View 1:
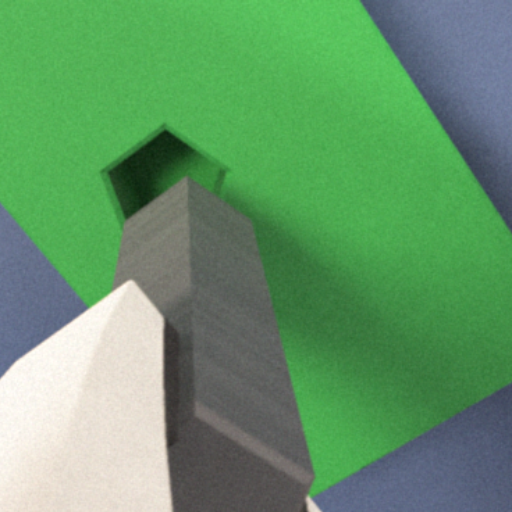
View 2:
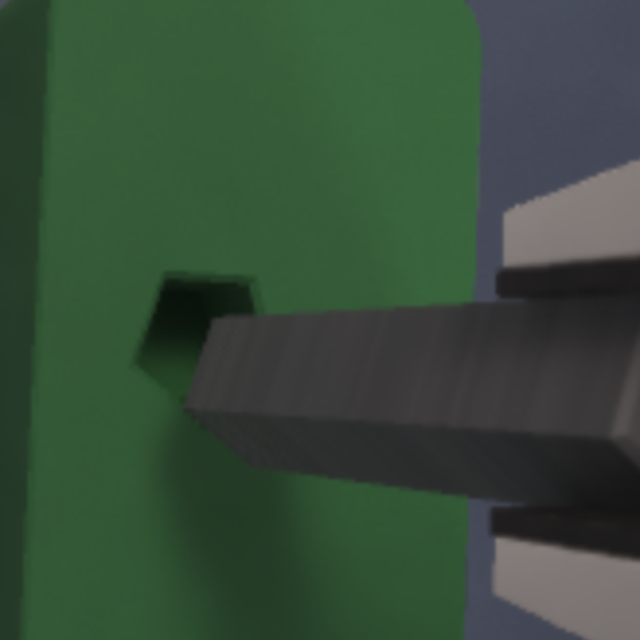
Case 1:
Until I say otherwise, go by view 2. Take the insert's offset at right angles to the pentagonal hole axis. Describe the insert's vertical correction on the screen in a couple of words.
Move it up

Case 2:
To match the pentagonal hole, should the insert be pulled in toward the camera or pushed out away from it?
Pulled in

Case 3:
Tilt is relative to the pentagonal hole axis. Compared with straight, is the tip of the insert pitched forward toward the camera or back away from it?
The tip is pitched forward toward the camera.
